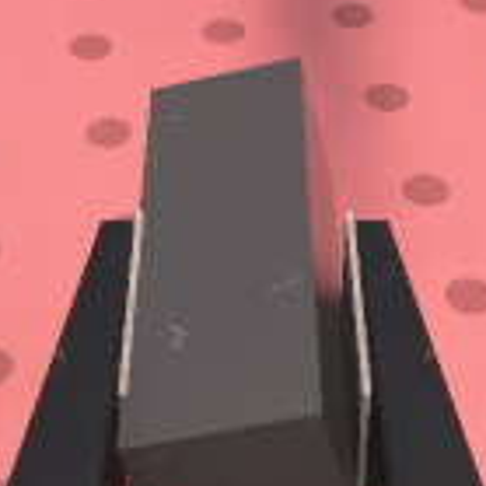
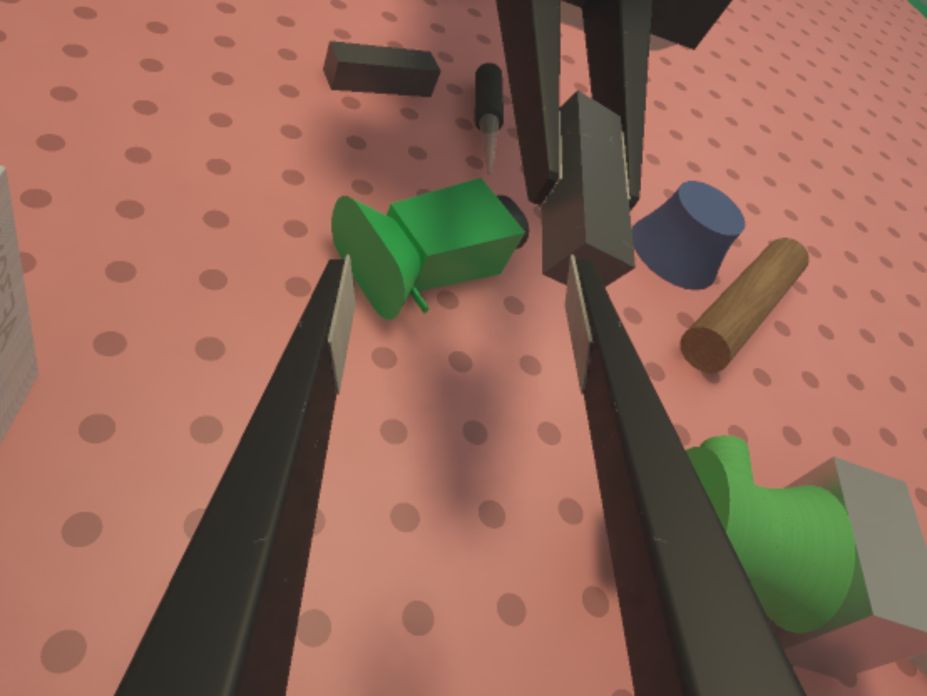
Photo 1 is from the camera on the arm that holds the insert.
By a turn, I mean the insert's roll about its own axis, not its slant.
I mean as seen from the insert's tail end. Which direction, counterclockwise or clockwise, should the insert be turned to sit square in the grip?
clockwise

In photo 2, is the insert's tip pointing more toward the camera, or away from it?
toward

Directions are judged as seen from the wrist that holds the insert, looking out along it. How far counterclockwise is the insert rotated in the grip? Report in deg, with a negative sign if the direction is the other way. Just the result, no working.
14

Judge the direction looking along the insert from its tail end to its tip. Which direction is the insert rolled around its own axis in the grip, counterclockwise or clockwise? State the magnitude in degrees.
14° counterclockwise
